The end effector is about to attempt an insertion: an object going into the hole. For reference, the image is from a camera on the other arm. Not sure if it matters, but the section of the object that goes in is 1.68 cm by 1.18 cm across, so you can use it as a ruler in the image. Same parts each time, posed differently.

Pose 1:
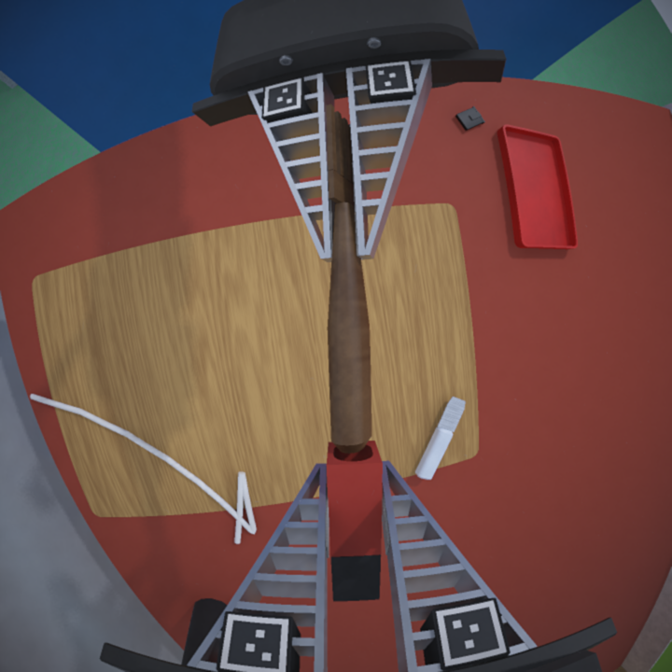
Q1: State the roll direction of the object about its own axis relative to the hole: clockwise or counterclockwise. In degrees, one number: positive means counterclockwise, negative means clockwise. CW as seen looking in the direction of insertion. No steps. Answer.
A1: -28.3
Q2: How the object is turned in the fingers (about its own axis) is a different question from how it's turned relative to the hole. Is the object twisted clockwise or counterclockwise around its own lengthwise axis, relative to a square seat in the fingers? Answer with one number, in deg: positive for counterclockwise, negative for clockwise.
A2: -13.4
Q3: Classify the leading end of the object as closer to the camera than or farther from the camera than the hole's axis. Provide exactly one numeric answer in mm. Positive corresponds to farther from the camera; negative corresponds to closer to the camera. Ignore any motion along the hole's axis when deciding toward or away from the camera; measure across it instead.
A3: 3.0

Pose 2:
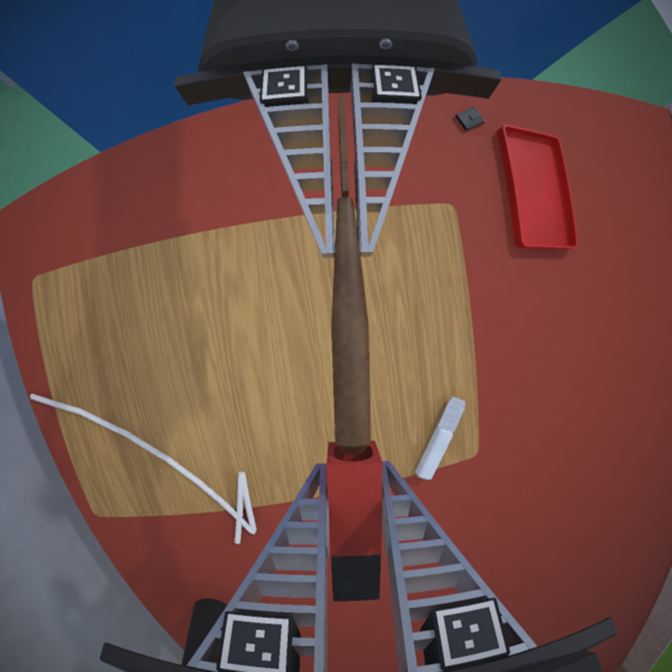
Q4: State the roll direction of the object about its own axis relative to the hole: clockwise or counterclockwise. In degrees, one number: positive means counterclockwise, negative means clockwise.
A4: 0.0
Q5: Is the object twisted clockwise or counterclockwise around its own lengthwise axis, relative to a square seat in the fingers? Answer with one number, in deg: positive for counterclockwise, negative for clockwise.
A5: 0.0
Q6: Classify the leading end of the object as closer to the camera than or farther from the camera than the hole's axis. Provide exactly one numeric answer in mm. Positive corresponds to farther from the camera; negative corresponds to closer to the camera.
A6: 0.0

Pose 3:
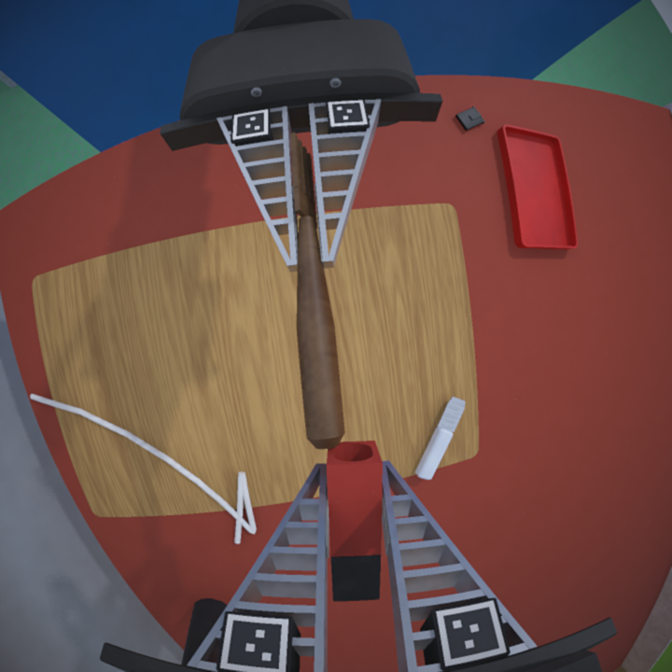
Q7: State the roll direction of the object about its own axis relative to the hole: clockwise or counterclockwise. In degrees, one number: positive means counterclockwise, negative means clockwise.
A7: -16.6
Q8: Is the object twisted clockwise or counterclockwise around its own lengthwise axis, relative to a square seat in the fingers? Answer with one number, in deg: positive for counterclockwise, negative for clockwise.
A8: -16.6
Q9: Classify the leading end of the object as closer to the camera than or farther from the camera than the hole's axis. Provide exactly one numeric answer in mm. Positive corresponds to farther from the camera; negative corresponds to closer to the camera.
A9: 3.7

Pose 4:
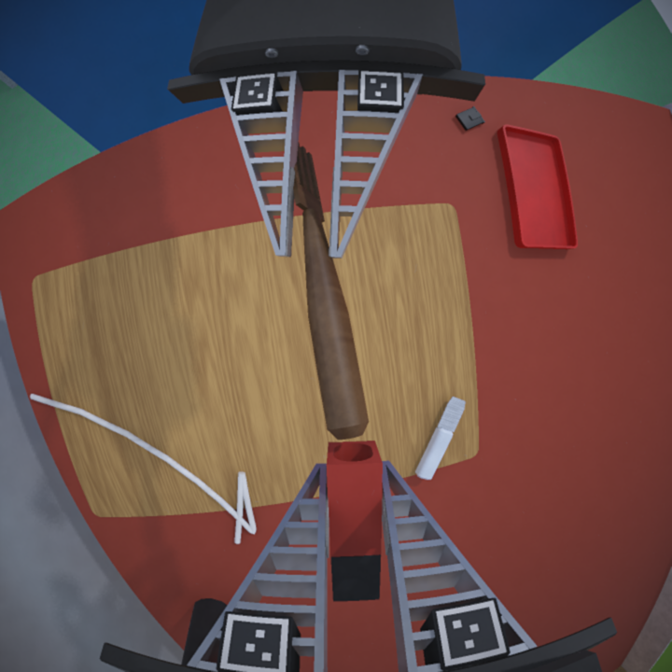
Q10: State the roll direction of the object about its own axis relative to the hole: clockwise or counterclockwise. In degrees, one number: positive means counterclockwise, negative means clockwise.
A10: -26.3
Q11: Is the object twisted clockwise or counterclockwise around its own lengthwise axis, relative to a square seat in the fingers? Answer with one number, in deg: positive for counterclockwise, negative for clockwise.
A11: -24.9
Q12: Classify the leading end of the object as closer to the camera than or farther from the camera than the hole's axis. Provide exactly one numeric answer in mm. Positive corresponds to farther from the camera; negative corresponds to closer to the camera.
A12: -2.1

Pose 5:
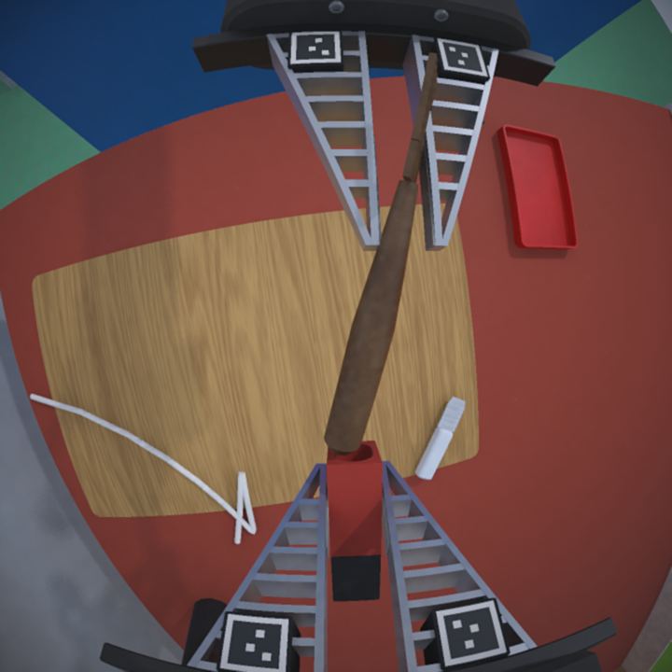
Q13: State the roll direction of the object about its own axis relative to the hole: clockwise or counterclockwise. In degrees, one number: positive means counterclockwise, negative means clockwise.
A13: -14.5
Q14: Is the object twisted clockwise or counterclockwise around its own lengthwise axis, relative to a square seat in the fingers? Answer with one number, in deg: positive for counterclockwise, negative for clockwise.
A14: -18.0
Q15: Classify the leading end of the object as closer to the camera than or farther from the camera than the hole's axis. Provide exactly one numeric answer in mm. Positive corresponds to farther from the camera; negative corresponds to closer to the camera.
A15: -2.2

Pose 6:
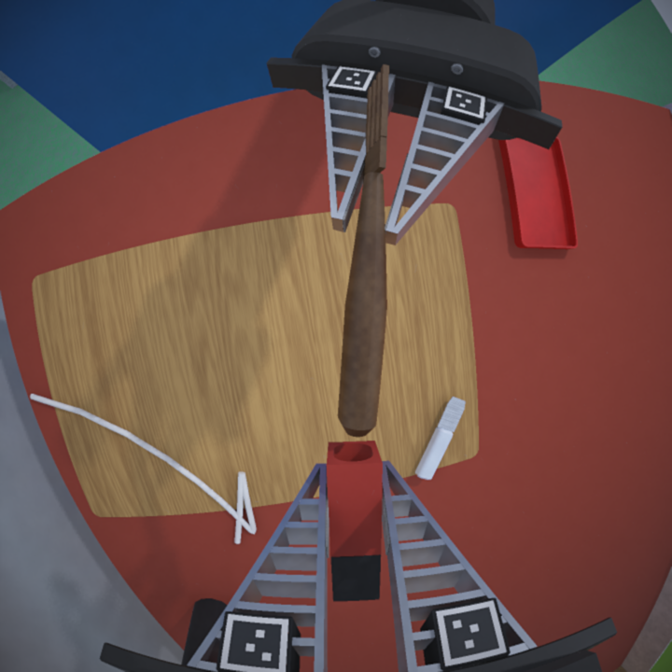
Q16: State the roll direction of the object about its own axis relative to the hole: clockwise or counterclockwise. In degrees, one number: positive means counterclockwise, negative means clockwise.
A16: 11.1
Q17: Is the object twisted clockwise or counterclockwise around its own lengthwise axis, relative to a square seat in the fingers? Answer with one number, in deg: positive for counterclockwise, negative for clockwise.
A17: 21.0
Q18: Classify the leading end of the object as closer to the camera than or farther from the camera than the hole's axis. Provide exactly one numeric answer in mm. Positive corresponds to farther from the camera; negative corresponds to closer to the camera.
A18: 1.3

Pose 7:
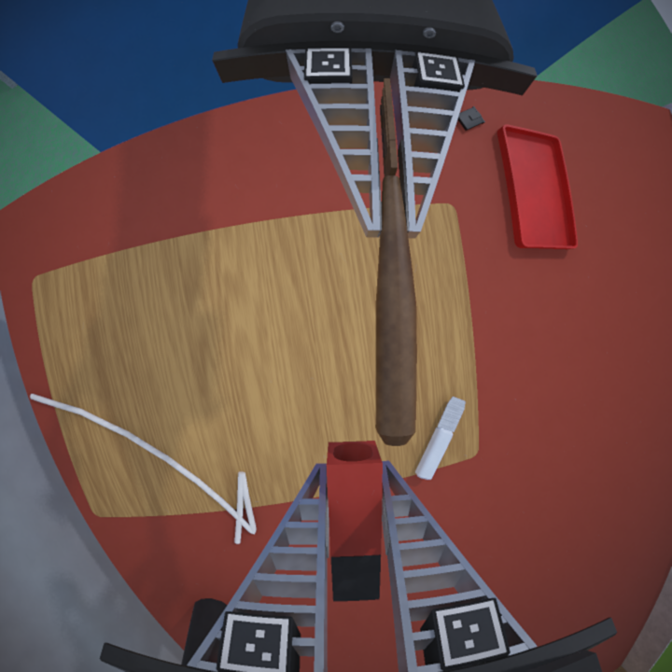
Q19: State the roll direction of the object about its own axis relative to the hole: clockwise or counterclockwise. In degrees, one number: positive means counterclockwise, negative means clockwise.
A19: -1.0
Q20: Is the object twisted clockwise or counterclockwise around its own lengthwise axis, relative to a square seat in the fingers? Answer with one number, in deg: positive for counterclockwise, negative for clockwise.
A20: -1.0
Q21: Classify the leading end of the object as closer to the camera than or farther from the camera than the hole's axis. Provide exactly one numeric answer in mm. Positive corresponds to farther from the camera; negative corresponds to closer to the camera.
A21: -7.8
